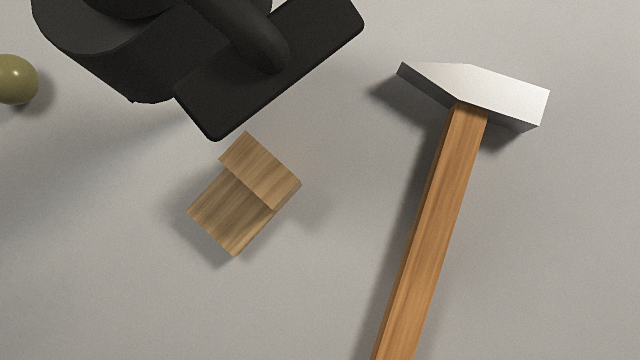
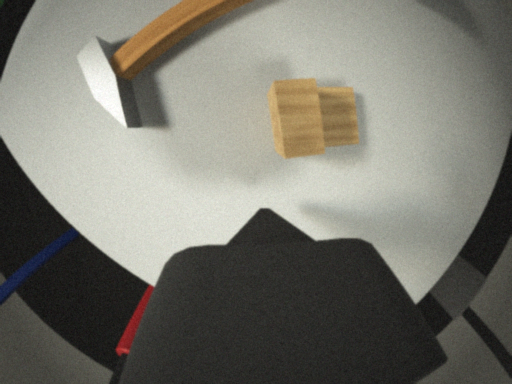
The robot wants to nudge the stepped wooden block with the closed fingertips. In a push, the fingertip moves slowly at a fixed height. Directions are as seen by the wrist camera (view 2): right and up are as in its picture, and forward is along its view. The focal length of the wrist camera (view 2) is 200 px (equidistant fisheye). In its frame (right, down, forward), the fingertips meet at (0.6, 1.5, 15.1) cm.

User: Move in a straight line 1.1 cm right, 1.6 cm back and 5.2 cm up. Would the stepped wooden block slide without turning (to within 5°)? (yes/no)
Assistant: no

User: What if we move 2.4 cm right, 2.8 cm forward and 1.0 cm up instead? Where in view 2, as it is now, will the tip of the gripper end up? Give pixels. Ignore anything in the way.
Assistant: (289, 197)

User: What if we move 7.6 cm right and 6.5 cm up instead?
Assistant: (353, 133)

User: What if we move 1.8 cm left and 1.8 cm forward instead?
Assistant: (242, 209)

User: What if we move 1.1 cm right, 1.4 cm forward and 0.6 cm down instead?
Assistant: (276, 216)
